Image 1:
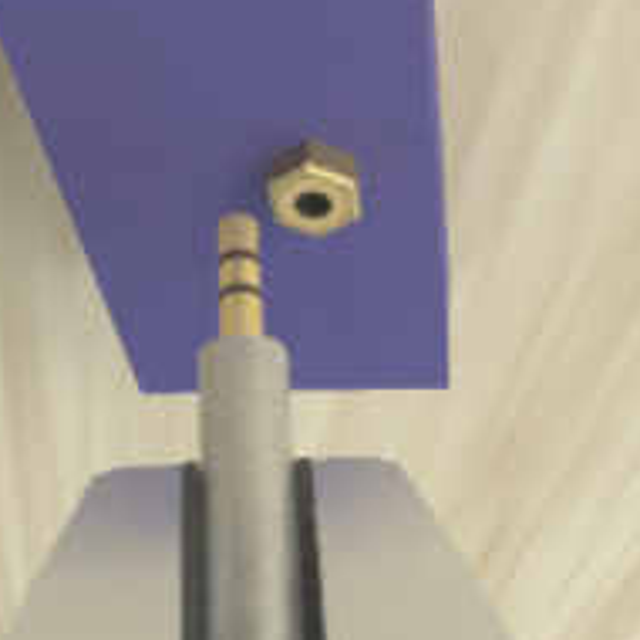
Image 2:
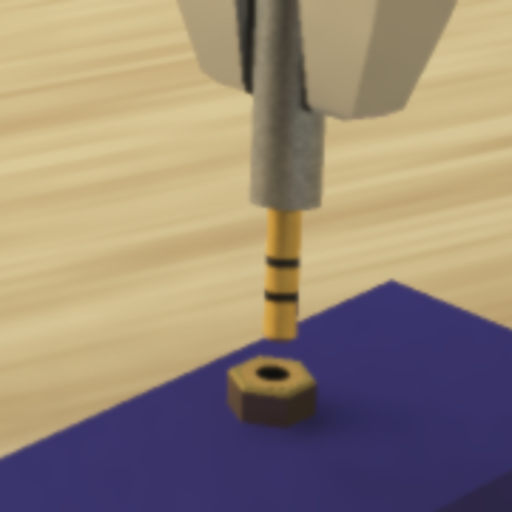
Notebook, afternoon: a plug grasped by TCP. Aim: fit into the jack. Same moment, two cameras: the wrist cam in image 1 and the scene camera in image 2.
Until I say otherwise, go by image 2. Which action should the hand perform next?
Tilt the plug's rear end 11° nearer to the camera, pivoting on its tip. Move the plug 0.6 mm to the left and 7.9 mm further from the camera. Then push it straight in.
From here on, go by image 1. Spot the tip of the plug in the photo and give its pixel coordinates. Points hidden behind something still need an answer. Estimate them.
(237, 222)
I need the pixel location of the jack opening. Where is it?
(313, 204)
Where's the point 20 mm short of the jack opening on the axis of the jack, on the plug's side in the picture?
(296, 370)
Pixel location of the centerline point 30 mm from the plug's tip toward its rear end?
(249, 541)
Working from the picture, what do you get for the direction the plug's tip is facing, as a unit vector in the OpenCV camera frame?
[-0.05, -0.84, 0.54]
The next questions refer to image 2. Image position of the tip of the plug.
(279, 339)
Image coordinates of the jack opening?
(272, 373)
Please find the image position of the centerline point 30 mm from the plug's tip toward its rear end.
(292, 38)
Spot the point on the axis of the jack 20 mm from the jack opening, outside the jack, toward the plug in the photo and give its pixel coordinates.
(280, 194)
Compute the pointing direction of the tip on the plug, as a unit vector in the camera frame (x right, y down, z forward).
[-0.07, 0.88, 0.46]
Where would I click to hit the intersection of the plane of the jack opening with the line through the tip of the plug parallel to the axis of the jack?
(276, 408)
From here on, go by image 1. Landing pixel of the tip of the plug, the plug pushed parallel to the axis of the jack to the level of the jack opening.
(246, 162)
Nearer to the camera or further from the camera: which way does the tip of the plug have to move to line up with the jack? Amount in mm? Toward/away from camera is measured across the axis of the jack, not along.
further, 4.2 mm
